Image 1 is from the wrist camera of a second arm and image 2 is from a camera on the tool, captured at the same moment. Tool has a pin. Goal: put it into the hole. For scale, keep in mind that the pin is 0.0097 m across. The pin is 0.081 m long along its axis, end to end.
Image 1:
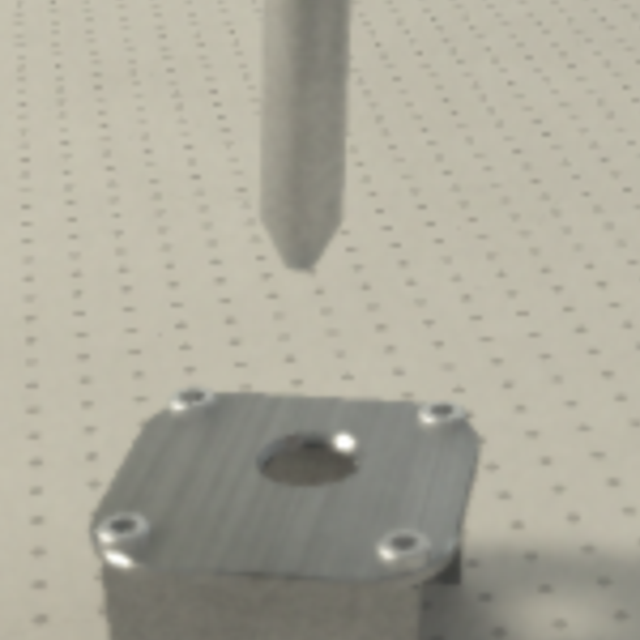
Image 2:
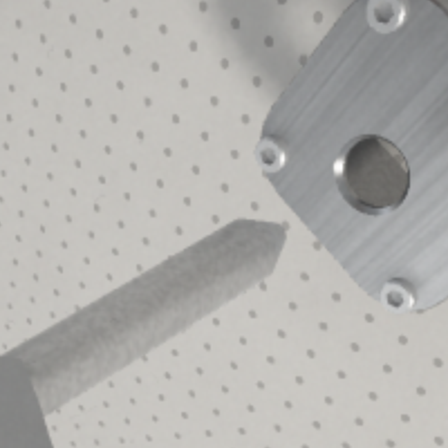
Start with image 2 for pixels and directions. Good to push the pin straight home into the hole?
No. Tilt the pin's back end 9.3° towards the camera, pivoting on its tip. Then push it straight in.
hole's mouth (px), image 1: (310, 458)
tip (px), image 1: (299, 266)
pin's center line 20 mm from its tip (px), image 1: (304, 96)
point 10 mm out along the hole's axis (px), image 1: (306, 387)
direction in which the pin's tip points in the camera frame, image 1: [-0.08, 0.93, 0.36]
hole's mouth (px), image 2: (371, 175)
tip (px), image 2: (277, 233)
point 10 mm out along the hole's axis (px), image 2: (337, 196)
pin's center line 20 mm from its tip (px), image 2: (178, 293)
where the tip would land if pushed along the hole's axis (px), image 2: (371, 174)
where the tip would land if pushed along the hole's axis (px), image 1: (311, 459)
